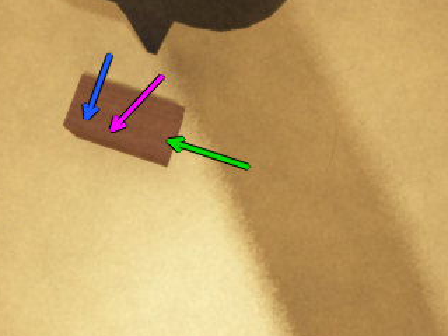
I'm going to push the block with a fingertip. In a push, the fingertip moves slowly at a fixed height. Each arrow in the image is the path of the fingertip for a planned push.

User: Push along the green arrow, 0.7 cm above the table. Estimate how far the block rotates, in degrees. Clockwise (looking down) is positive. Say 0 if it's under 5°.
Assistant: 0
